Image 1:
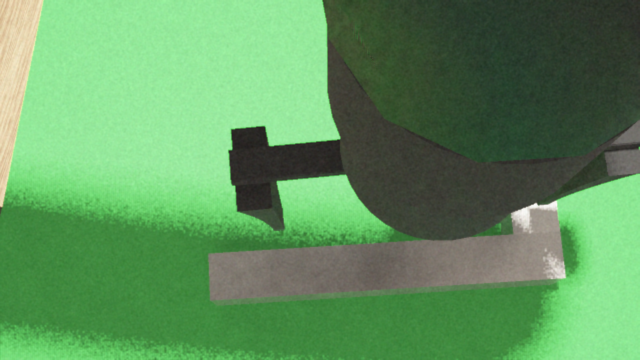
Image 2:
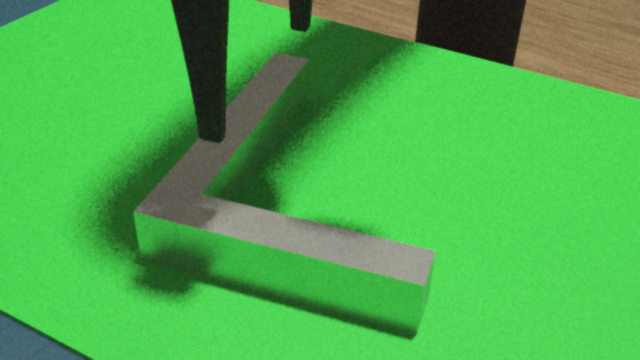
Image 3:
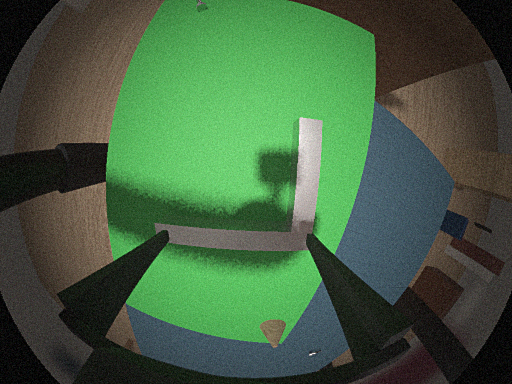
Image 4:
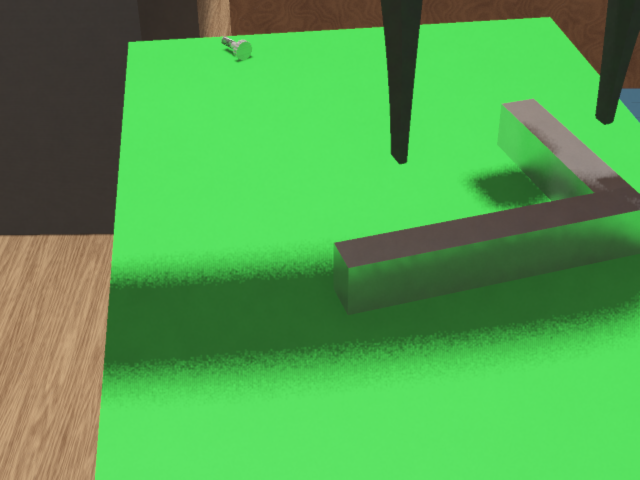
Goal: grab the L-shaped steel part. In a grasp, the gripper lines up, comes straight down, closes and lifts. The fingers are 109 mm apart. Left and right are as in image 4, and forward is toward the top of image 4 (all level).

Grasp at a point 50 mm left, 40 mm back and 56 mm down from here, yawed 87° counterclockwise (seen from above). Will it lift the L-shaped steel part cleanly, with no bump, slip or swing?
No
